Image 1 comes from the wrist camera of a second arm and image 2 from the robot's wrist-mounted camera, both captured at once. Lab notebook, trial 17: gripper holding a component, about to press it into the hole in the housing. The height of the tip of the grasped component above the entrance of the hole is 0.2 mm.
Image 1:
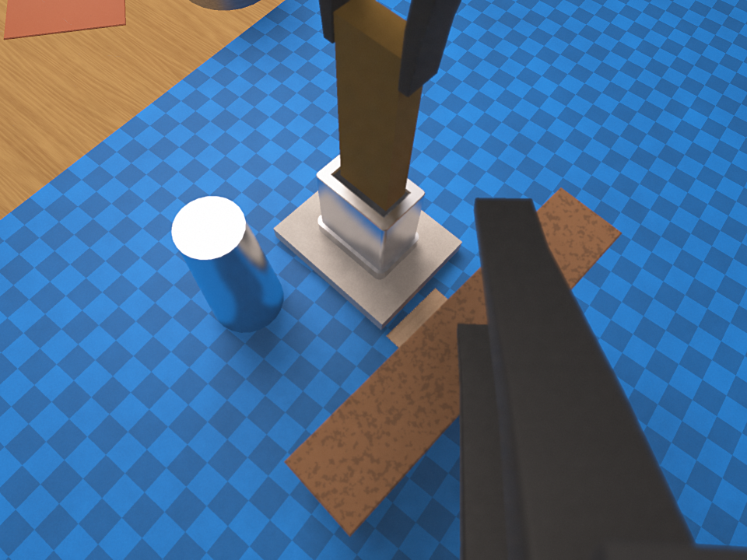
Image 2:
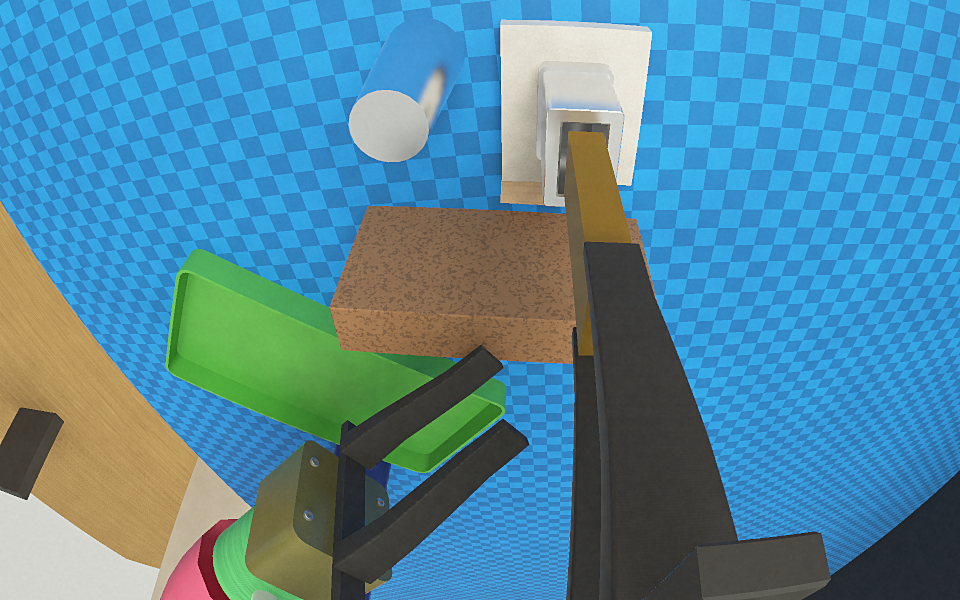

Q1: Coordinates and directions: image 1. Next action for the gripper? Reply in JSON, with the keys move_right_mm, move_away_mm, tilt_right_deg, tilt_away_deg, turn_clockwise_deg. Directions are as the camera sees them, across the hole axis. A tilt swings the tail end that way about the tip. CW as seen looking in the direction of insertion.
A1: {"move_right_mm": -1.0, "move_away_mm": 0.4, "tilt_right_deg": 0, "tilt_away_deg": 0, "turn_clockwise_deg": 0}
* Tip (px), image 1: [372, 184]
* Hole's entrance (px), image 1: [370, 183]
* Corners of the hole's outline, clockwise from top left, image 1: [332, 174], [357, 153], [408, 192], [383, 216]
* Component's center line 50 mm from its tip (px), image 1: [377, 105]
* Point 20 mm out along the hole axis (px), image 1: [371, 156]
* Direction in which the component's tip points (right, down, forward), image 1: [-0.04, 0.40, 0.91]
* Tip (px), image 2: [582, 163]
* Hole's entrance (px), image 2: [582, 161]
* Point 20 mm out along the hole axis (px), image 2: [587, 189]
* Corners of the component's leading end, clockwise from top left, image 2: [568, 130], [603, 132], [596, 194], [563, 193]
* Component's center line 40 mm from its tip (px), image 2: [593, 224]
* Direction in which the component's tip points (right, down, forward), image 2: [0.07, -0.71, 0.71]
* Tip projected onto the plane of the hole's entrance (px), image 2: [582, 163]
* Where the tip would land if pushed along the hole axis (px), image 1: [372, 184]

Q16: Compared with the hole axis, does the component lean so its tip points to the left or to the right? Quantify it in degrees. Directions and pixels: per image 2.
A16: 0°
